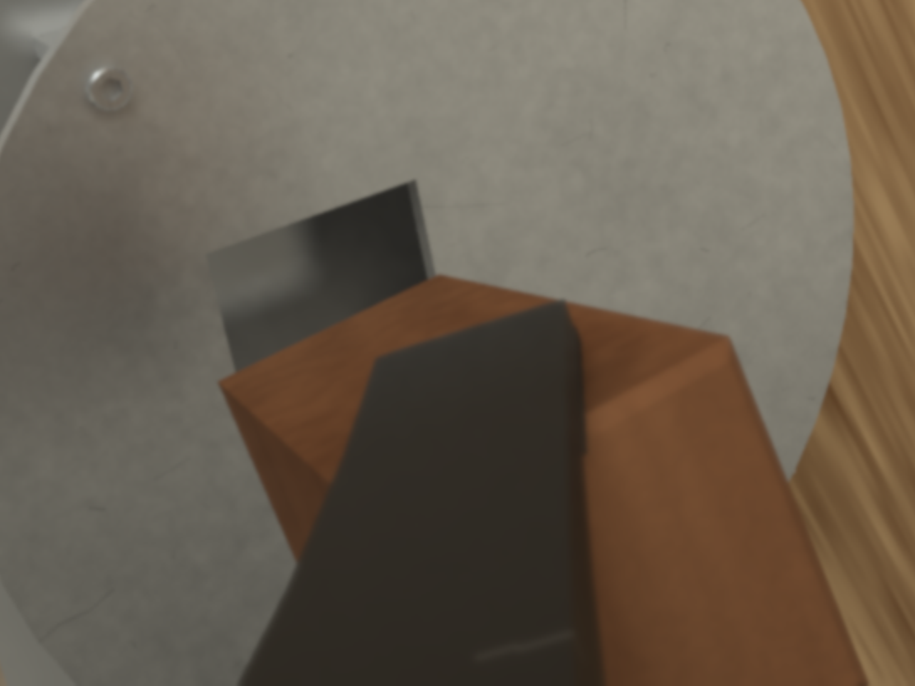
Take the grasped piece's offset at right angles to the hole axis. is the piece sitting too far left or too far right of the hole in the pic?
too far left
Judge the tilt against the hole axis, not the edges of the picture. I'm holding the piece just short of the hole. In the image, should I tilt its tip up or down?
Up
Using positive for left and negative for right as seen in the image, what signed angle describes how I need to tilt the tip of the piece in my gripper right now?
9.6°
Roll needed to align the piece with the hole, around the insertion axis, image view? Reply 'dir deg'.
cw 6.2
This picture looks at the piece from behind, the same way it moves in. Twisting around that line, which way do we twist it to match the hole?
Clockwise.
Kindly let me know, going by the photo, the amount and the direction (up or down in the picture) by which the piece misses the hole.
Down, 1.9 mm
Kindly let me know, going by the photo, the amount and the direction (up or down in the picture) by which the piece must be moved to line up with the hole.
Up, 1.9 mm
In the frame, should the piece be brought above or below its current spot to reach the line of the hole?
Above
